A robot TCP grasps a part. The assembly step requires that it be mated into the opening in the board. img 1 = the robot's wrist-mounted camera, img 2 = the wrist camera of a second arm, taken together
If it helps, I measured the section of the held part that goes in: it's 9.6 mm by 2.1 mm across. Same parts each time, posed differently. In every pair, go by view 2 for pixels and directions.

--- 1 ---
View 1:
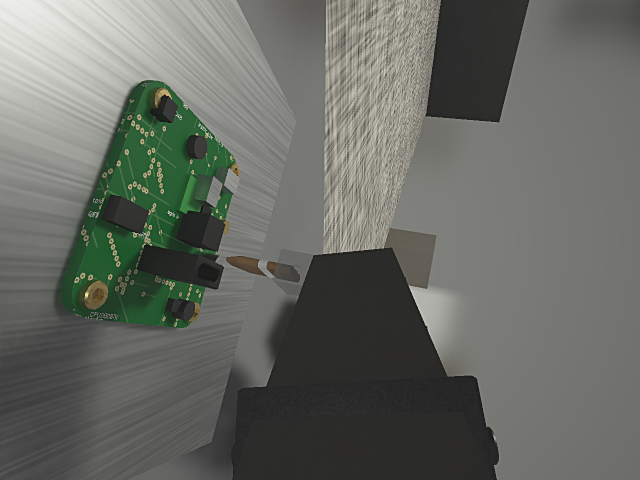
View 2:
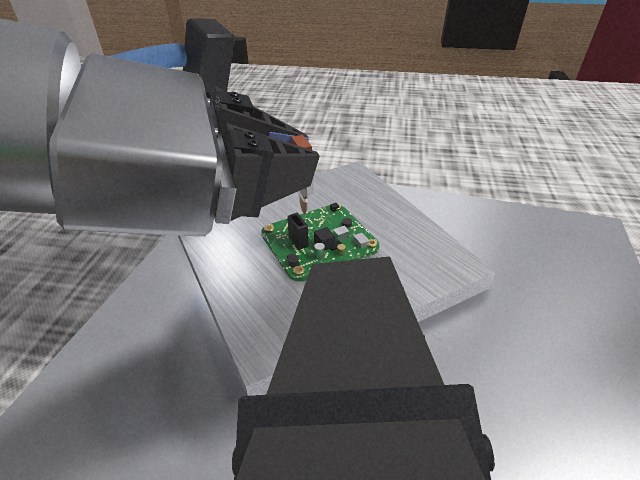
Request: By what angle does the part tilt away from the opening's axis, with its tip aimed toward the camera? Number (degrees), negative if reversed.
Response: 0
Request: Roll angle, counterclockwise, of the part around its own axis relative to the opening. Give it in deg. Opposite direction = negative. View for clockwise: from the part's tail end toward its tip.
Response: -7
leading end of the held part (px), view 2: (303, 212)
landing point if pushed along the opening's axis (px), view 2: (303, 218)
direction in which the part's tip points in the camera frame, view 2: [0.00, 0.75, 0.66]

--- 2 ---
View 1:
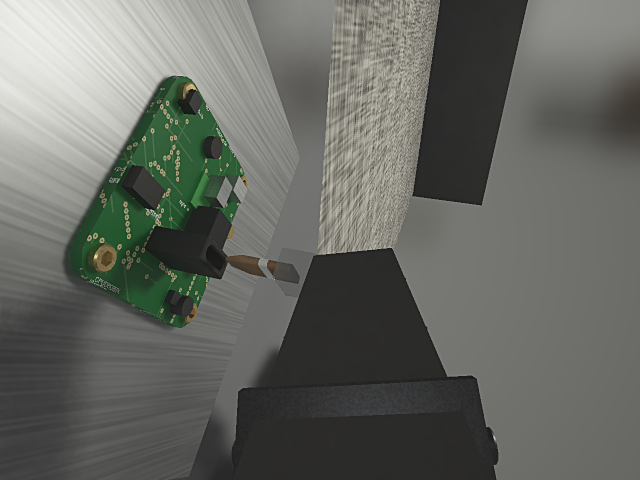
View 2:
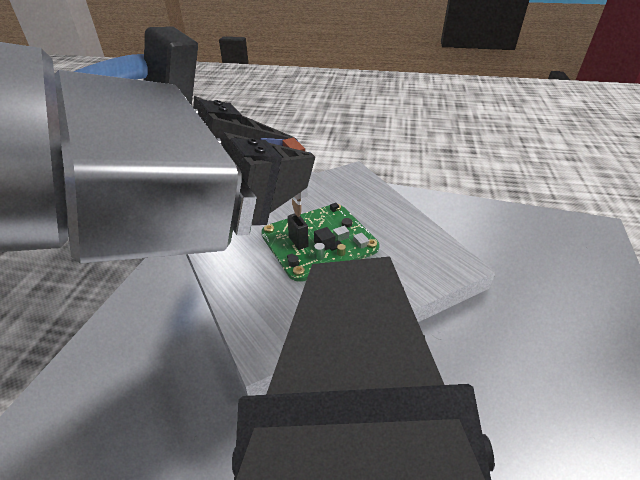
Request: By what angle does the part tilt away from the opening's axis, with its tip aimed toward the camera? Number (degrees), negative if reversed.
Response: 0
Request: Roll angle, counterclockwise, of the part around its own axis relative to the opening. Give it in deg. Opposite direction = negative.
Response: 0
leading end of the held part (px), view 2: (297, 214)
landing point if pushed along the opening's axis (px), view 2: (297, 220)
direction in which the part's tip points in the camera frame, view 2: [0.01, 0.76, 0.66]

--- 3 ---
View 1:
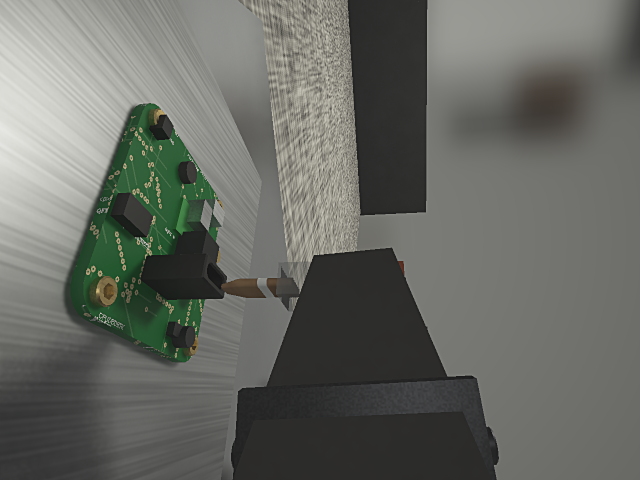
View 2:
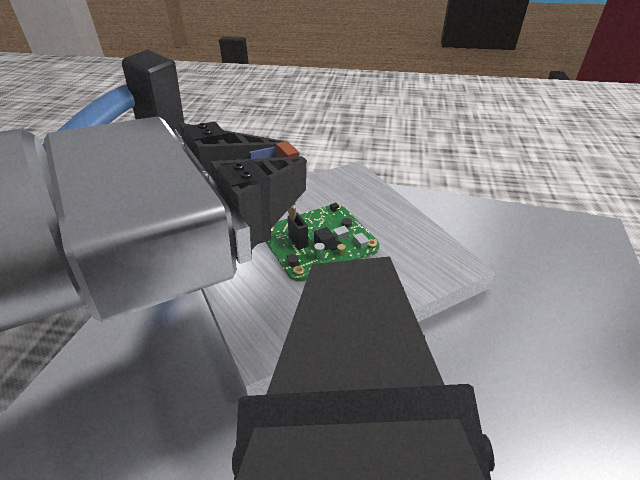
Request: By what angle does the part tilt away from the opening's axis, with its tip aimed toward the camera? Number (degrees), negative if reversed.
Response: 0
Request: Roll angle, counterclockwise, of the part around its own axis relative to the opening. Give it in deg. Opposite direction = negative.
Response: +1
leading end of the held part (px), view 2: (291, 218)
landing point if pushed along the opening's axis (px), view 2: (292, 222)
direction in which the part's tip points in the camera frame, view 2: [0.01, 0.76, 0.66]

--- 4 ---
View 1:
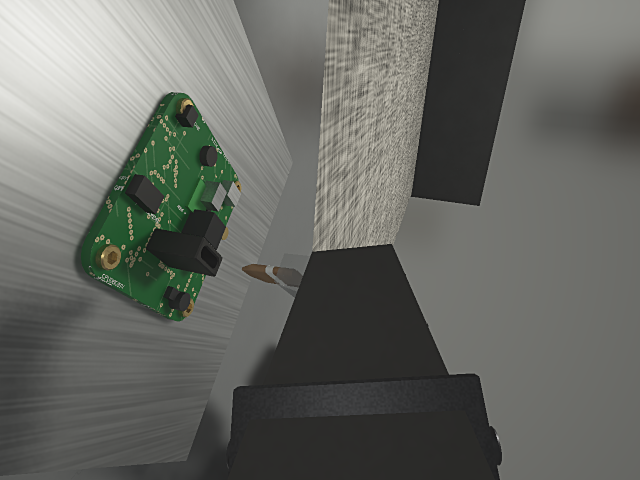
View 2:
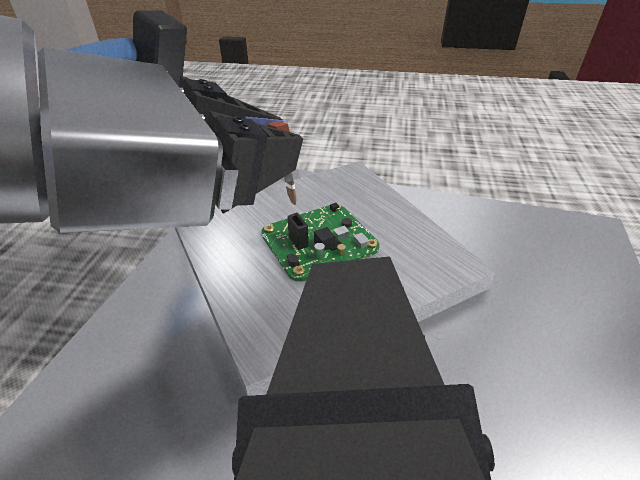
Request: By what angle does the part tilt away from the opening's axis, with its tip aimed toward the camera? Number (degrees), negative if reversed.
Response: +14
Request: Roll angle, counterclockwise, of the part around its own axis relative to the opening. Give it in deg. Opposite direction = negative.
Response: 0
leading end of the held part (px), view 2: (293, 203)
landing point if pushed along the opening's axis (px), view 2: (294, 221)
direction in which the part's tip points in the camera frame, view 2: [0.16, 0.87, 0.46]
